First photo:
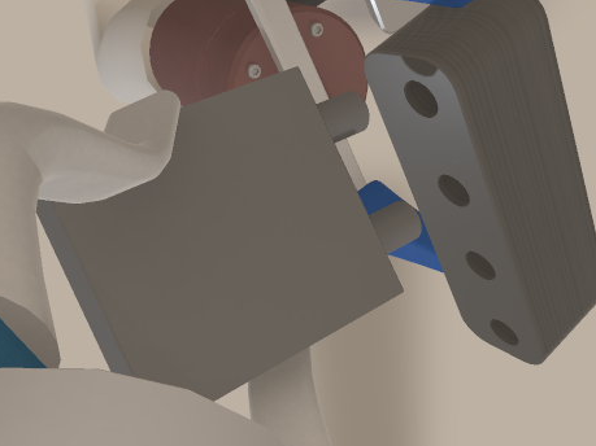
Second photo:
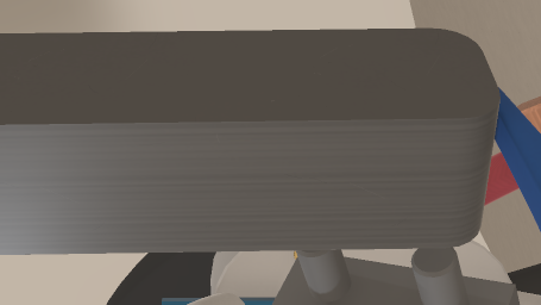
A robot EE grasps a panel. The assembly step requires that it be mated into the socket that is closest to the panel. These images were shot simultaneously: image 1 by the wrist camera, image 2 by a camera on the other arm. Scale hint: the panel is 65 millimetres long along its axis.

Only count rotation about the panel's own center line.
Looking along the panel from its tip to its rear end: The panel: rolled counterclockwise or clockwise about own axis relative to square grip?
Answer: Clockwise
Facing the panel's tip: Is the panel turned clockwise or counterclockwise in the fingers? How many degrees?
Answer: Clockwise, 28.6°
